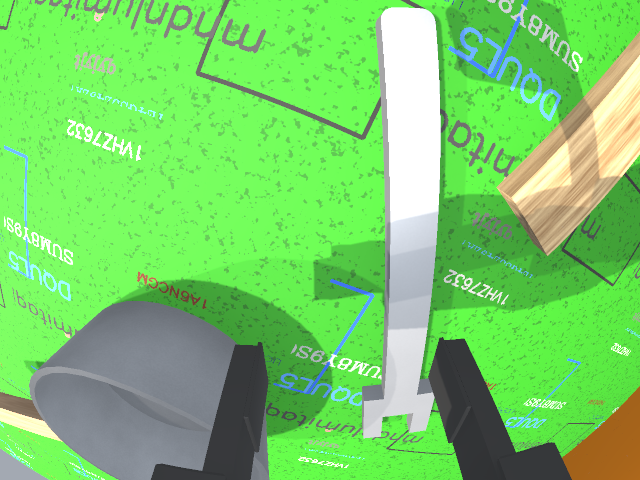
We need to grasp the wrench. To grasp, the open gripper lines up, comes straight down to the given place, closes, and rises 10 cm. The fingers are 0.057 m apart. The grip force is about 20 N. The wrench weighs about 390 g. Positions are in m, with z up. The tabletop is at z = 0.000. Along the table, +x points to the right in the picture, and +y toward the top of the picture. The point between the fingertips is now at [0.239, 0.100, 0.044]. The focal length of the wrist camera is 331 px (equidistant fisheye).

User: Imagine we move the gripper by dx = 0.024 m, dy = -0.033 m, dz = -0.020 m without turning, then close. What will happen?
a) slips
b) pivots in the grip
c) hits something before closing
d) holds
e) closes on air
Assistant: e

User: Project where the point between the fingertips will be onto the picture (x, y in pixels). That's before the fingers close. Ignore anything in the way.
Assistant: [397, 377]

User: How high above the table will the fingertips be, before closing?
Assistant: 0.024 m

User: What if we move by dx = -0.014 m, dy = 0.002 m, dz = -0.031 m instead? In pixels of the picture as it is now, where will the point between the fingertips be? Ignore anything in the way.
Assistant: [310, 303]
